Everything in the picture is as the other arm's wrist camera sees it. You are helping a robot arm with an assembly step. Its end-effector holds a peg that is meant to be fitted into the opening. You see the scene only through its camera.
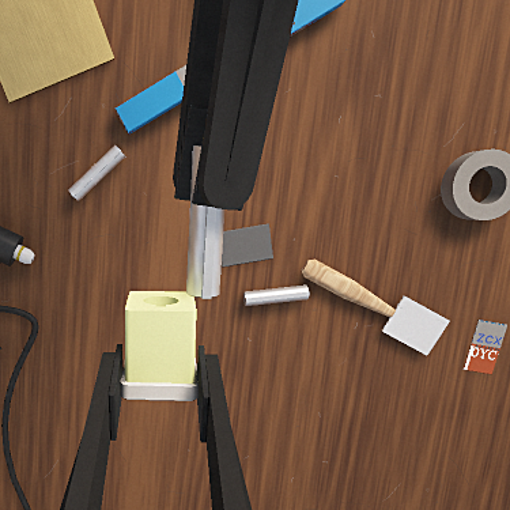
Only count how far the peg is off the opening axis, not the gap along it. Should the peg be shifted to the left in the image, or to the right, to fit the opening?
It should be shifted to the left.

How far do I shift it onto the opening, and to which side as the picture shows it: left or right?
13.2 mm to the left

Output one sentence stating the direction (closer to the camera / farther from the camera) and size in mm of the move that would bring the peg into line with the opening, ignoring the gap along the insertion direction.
Move it 9.2 mm closer to the camera.

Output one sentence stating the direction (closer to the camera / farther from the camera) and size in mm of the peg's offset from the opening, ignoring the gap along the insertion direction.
The peg is 9.2 mm farther from the camera.

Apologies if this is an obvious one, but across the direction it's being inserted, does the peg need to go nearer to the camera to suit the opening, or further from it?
nearer
